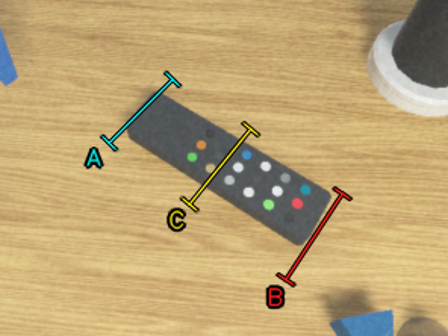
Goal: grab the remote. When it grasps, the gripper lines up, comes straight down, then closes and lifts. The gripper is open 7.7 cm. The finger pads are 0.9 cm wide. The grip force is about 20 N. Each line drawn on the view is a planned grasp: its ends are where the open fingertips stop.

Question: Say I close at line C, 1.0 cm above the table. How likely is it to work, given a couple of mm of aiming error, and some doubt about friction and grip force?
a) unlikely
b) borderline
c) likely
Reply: c
